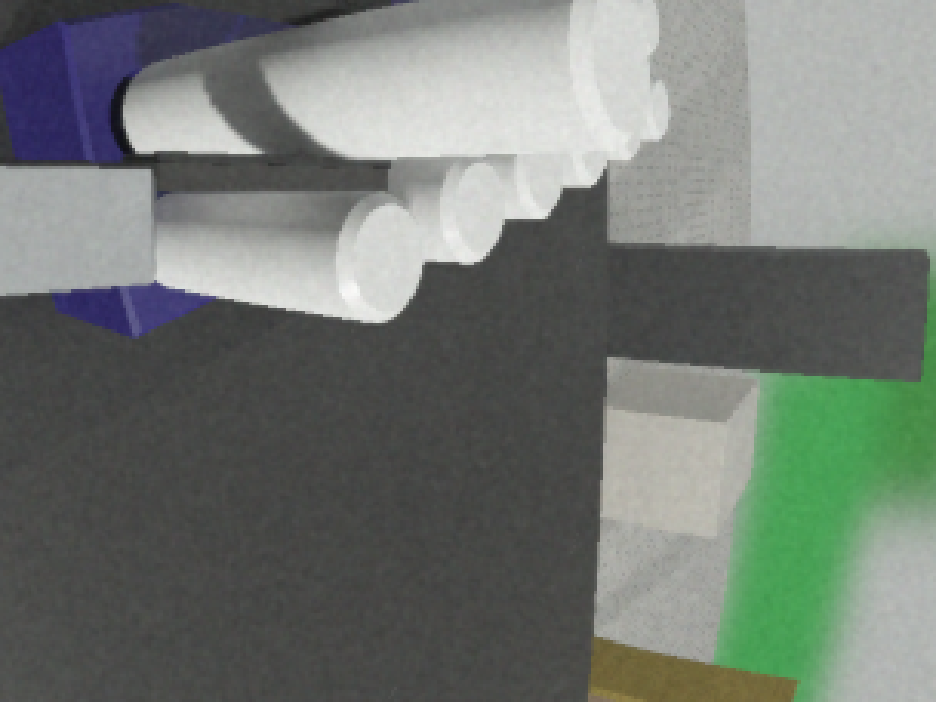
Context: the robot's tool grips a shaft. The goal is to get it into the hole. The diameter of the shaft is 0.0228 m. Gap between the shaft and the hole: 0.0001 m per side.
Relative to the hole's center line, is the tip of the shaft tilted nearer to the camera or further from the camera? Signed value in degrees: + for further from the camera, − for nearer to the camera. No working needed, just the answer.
0
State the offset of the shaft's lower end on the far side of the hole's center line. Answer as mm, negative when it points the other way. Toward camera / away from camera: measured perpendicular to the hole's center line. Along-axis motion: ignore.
-3.8
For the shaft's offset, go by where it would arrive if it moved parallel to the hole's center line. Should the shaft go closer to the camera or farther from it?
Farther
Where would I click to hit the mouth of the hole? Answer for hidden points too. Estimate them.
[151, 116]
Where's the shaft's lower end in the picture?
[164, 114]
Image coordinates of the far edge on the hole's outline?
[191, 110]
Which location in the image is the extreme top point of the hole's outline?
[145, 67]
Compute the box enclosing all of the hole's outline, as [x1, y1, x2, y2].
[109, 67, 191, 166]
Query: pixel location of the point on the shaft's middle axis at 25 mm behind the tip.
[232, 104]
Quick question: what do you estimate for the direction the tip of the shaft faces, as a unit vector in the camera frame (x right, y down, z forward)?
[-0.83, 0.00, 0.56]
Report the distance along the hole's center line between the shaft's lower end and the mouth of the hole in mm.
11.8 mm
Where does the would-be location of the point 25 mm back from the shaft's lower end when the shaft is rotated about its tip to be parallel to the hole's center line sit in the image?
[233, 104]
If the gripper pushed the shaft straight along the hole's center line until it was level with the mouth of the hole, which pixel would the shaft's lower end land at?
[138, 118]
